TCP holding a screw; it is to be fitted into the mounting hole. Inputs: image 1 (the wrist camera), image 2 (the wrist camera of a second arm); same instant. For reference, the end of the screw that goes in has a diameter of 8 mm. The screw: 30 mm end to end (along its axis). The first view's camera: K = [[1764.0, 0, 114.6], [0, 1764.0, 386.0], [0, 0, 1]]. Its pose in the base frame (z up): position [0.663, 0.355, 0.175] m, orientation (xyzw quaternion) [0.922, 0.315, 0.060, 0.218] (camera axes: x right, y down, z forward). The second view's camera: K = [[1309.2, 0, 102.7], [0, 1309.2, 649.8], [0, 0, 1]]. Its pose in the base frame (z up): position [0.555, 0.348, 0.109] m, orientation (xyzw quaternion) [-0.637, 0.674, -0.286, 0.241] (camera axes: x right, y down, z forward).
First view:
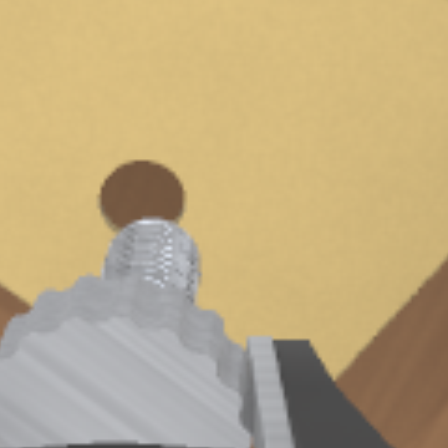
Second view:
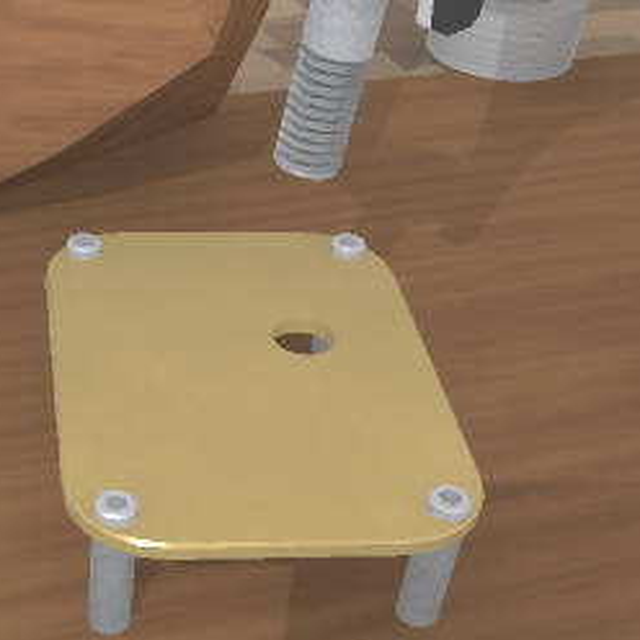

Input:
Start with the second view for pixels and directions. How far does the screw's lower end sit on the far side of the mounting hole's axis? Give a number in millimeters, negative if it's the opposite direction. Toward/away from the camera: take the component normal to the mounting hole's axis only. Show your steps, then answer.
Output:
The second view: tip at (305, 163), mounting hole at (303, 336)
The first view: tip at (154, 260), mounting hole at (142, 201)
Let g be the gap along the axis, d the offset away from the second view's camera, and s the offset to the right in the second view
s ≈ -3.2 mm
In the second view it looks 19.1 mm out along the axis: 0.85 g + 0.53 d + 0.01 s = 19.1
In the first view it looks 1.2 mm across the axis (right is positive): 0.63 d - 0.77 s = 1.2
Solving: g = 23.8 mm, d = -2.0 mm
Final answer: -2.0
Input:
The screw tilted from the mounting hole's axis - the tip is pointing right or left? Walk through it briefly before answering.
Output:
Tip at (305, 163)
10 mm back along its center line: (328, 77)
If it were straight, that would be at (319, 74)
The difference has a component of 9.2 px right
At about 9.24 px/mm, that's 9.2 / 9.24 = 1.0 mm
Its tail end leans asin(1.0 / 10) = 6° that way, so its tip points left
Final answer: left
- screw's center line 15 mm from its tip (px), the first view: (134, 343)
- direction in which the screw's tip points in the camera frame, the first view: [0.12, -0.48, 0.87]
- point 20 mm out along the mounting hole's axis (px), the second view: (329, 189)
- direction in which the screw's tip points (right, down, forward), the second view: [-0.13, 0.66, 0.74]
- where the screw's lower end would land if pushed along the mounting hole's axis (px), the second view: (277, 341)
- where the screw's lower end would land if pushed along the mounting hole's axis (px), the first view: (155, 166)
